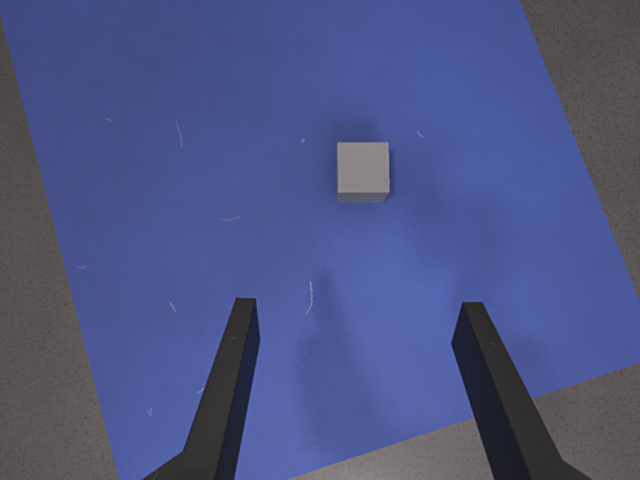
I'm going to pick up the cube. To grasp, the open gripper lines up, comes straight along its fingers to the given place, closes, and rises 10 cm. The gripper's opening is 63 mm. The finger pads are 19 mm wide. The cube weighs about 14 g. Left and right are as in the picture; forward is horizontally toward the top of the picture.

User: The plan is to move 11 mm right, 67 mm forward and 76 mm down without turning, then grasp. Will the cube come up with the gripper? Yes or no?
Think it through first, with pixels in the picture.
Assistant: Open fingertips: (306, 176) and (426, 178)
Their height above the table: 12 mm
Way in: clear.
The fingers overlap it by 18 mm from their tips.
Width at the pads: 24 mm
Once gripped, the pads press on it head-on.
Weight: about 14 g
Center of mass: (361, 174)
The pads can hold that.
Answer: Yes

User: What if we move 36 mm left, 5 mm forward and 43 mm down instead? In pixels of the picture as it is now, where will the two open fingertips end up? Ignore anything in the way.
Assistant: (192, 299) and (339, 301)

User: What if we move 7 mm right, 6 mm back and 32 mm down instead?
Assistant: (289, 328) and (448, 331)
